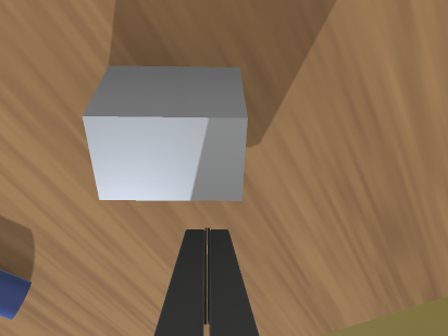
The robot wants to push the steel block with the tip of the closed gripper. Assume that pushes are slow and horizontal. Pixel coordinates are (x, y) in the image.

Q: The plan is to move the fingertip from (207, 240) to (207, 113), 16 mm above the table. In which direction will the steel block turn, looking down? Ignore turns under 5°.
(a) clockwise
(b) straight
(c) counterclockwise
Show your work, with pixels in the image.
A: In the image, it goes mostly up.
The center of mass is at (172, 130).
The push's line passes right of the center of mass.
Pushing up, right of the center of mass, turns it counterclockwise.
Answer: c
